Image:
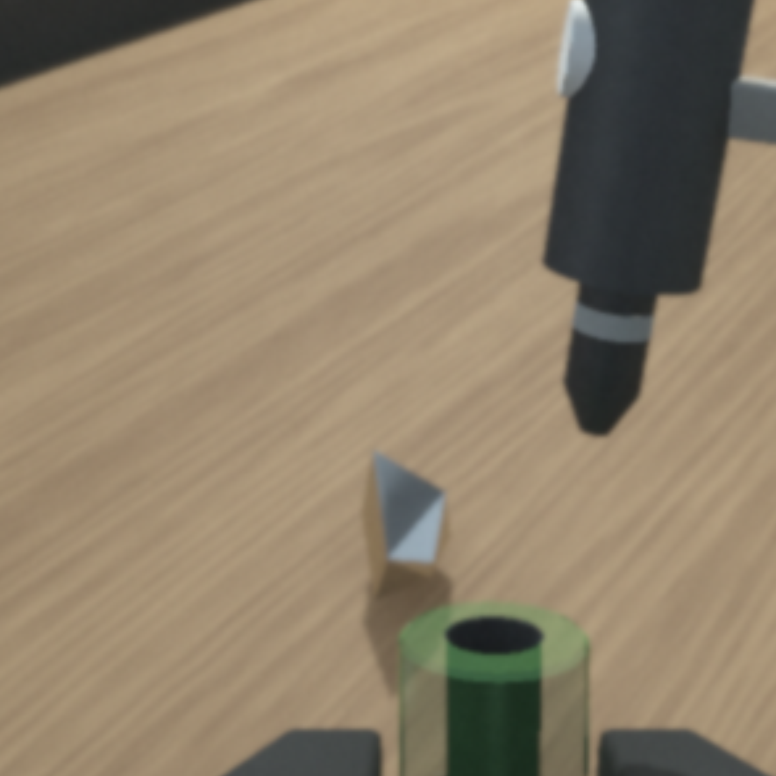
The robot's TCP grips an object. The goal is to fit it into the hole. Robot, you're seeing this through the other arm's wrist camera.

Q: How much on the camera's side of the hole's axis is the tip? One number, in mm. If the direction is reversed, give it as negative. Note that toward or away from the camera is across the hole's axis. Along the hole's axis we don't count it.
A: -8.5
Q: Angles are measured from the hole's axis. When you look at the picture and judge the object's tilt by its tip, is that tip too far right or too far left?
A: The tip is too far left.
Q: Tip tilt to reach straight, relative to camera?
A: 8.4° toward the camera.
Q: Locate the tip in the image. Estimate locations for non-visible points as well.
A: (594, 430)
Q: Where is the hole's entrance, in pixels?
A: (494, 634)
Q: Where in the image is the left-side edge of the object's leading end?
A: (578, 428)
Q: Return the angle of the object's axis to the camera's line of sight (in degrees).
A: 69.4
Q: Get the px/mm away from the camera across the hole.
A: 6.0
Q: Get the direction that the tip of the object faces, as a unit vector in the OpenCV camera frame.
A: [-0.12, 0.96, 0.24]
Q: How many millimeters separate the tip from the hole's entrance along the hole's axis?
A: 12.0 mm
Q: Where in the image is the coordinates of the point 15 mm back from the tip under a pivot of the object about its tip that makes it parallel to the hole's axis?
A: (596, 222)
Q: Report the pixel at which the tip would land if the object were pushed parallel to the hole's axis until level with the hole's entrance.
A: (592, 591)
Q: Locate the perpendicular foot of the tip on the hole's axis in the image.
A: (494, 457)
